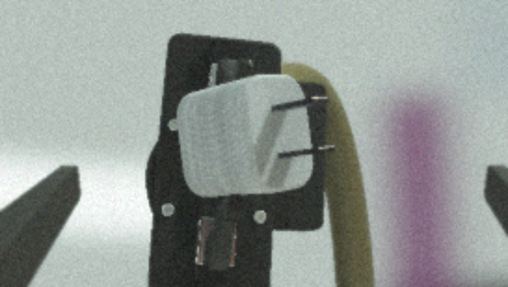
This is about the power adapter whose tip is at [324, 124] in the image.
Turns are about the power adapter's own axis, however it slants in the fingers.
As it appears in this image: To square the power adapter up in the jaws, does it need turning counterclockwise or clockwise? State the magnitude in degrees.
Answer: 14° clockwise
